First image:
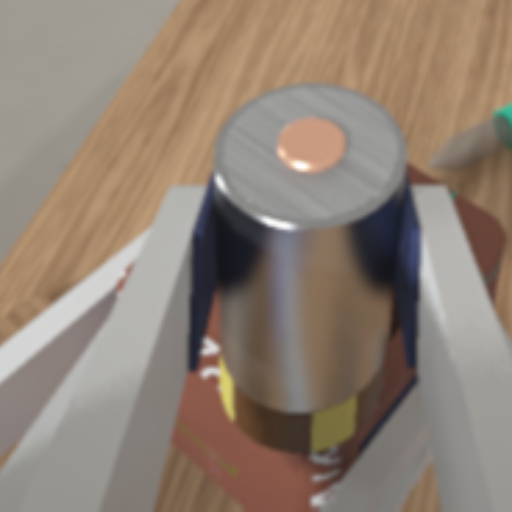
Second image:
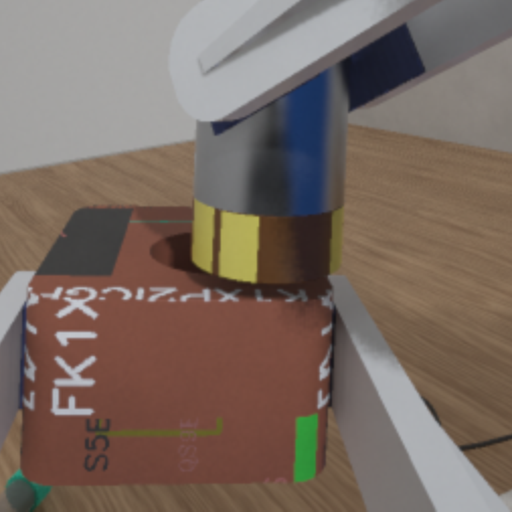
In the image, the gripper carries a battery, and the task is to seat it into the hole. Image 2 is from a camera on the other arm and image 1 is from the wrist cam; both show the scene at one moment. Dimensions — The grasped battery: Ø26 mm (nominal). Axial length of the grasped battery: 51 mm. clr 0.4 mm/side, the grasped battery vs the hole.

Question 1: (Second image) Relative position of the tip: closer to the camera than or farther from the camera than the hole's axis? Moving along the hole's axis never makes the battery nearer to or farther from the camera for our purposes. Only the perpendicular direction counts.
closer
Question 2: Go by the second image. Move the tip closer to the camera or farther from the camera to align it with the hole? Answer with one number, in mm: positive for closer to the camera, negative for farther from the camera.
-16
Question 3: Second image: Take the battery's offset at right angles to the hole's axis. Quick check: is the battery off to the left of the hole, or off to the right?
It's off to the right.
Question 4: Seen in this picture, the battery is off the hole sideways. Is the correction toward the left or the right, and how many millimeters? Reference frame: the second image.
Toward the left, 9 mm
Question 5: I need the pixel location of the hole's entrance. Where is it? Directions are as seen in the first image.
[333, 293]
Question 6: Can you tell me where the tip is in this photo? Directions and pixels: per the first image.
[303, 372]
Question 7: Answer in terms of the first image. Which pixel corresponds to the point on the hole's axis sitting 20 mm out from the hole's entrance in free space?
[337, 216]
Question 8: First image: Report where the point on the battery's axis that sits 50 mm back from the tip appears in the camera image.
[311, 147]
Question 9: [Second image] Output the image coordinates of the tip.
[266, 258]
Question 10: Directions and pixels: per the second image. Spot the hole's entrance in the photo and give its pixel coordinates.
[219, 251]
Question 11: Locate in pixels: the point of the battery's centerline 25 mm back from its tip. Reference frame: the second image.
[272, 113]
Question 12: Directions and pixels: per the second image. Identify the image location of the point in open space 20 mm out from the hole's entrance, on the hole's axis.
[223, 147]
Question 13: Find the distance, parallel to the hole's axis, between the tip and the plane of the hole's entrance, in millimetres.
4 mm
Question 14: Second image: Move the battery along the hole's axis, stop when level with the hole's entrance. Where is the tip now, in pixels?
[264, 281]
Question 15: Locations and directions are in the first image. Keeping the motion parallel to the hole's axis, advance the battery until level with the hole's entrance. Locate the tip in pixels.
[302, 387]
